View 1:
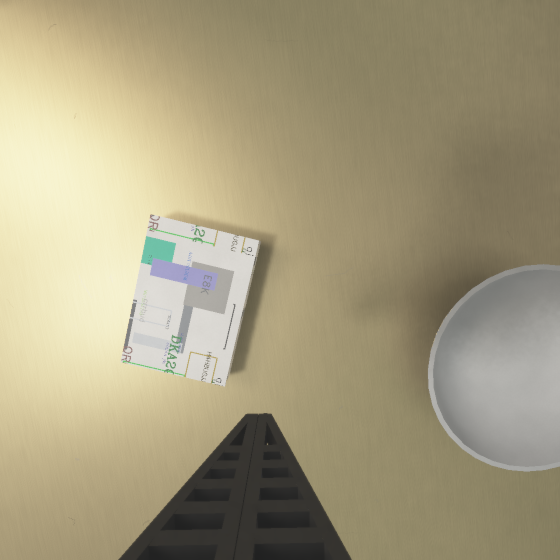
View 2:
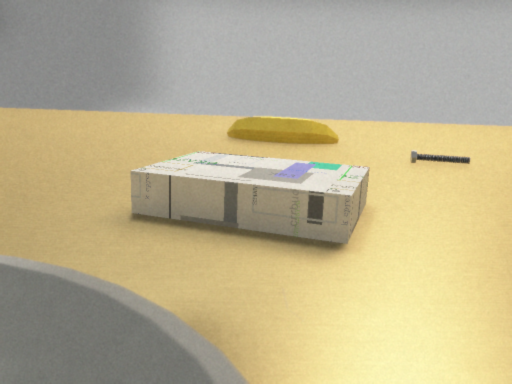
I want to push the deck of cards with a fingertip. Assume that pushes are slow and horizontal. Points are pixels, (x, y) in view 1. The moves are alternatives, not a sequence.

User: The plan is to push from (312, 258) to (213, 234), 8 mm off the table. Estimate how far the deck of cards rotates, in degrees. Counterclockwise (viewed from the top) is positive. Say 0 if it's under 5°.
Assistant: 28

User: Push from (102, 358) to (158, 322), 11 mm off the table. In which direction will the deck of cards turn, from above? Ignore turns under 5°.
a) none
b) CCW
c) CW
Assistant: b

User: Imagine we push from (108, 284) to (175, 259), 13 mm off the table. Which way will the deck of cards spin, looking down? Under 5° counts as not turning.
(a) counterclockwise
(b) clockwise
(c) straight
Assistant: b

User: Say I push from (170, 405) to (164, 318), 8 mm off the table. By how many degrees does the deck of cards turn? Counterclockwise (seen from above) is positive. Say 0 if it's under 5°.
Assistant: -13

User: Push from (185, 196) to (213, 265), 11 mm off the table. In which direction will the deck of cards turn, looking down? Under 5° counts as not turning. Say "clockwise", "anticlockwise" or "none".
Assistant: clockwise

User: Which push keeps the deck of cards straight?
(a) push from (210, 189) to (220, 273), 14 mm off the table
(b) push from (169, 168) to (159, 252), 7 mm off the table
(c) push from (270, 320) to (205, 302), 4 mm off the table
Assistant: (c)

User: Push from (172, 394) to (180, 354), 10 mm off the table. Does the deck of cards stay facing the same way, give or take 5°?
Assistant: Yes

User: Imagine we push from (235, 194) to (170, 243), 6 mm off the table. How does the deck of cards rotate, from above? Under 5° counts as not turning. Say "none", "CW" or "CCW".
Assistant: CCW
